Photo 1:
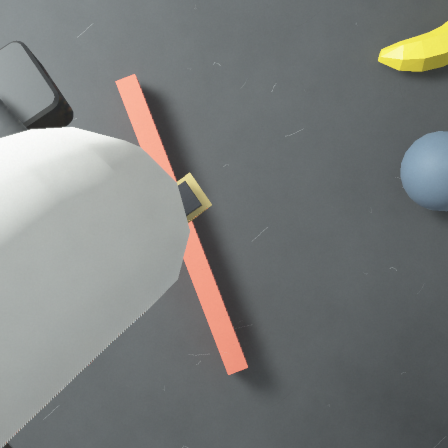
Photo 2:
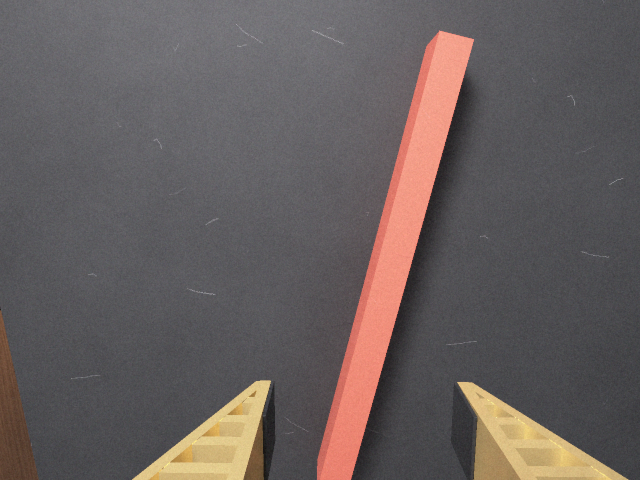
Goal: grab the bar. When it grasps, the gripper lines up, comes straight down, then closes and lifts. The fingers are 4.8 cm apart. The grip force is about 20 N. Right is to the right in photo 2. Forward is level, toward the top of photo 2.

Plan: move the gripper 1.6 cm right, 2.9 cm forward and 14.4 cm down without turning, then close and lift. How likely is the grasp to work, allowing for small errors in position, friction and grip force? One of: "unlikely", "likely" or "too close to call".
too close to call
